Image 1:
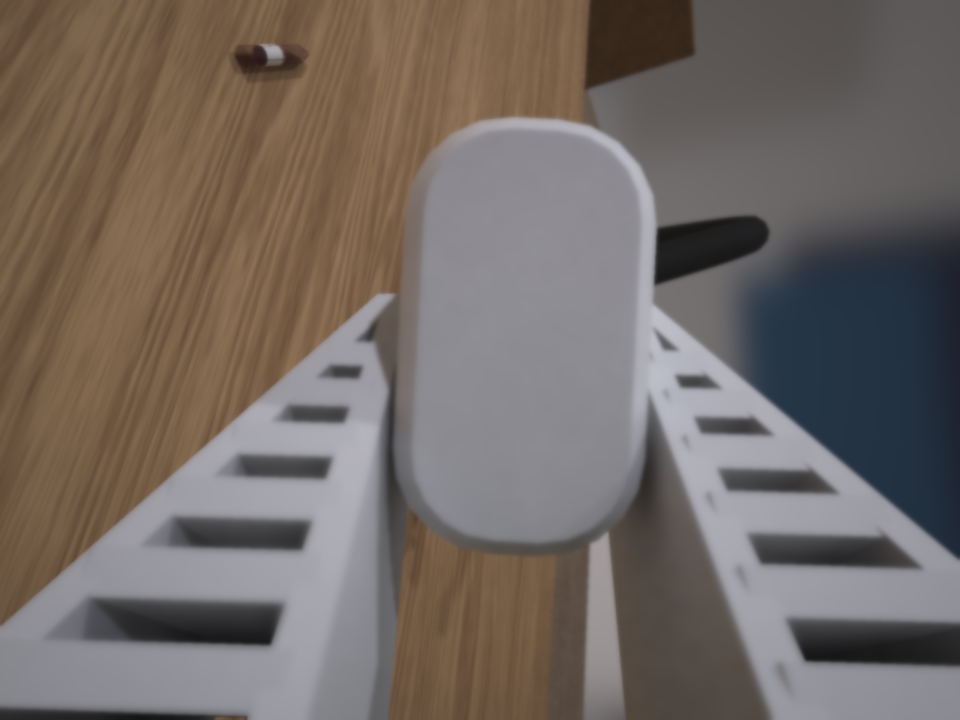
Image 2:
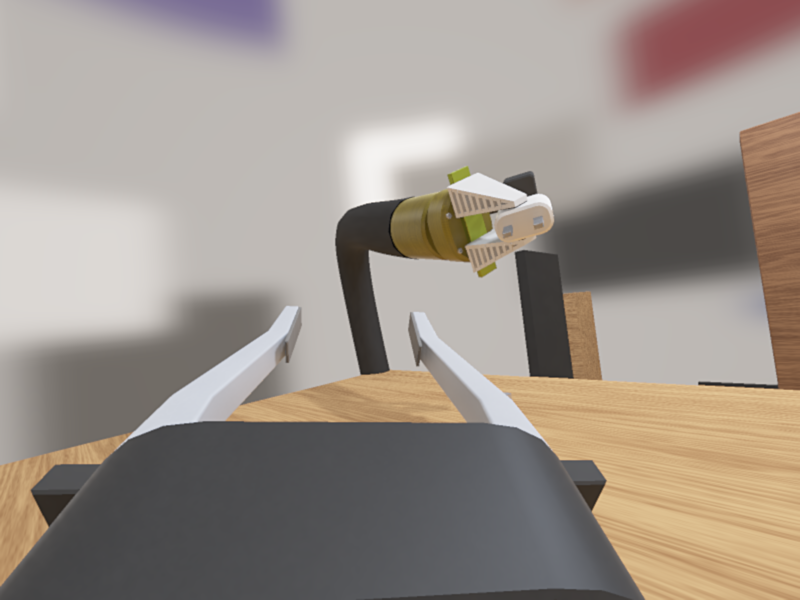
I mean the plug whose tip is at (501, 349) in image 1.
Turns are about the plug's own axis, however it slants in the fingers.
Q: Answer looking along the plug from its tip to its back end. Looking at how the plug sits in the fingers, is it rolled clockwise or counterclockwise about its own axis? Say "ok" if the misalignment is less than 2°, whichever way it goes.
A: ok

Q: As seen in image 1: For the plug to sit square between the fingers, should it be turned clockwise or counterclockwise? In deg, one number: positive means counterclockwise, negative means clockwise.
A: 1

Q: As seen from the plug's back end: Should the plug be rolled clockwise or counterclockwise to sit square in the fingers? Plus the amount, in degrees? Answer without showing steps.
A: counterclockwise, 1°
